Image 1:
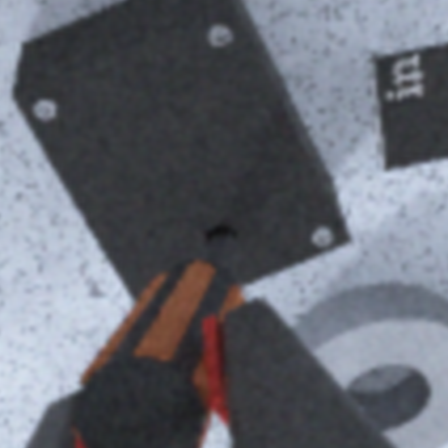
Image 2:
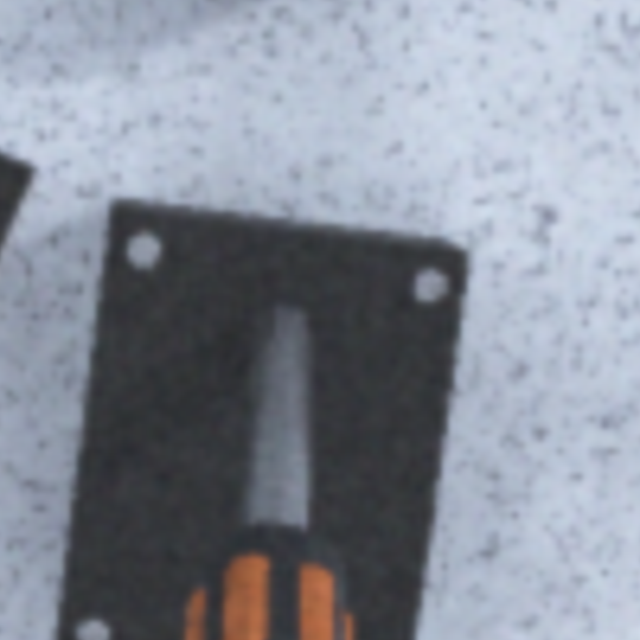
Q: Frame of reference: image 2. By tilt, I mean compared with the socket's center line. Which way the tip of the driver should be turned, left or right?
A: It should be turned to the left.
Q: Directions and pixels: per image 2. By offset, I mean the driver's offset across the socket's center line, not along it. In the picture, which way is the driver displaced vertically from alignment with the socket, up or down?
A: Up
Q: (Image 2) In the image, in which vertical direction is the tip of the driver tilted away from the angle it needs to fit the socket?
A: Up
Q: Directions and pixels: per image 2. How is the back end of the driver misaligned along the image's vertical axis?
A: Tilted down
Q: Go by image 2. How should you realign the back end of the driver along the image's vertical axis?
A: Tilt it up
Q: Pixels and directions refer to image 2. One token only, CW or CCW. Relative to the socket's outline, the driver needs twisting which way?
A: CCW
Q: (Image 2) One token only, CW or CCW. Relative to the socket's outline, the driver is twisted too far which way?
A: CW
